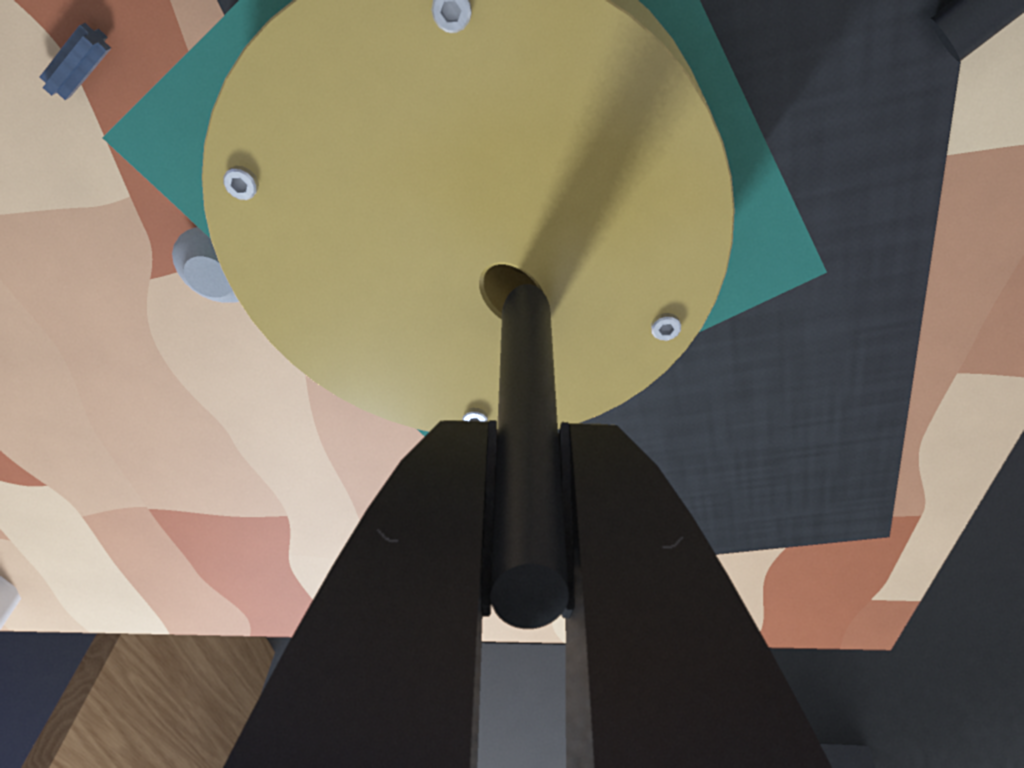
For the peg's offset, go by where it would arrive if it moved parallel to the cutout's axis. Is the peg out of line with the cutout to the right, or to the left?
right
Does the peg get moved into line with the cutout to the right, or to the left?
left
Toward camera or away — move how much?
3.6 mm toward the camera.
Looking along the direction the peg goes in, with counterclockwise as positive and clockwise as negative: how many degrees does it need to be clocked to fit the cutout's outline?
37°
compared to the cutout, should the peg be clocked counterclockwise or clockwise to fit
counterclockwise
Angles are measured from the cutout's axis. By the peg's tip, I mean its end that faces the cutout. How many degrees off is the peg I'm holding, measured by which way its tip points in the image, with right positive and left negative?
-3°
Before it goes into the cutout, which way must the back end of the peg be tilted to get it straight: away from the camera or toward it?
The back end must be tilted 2° away from the camera.
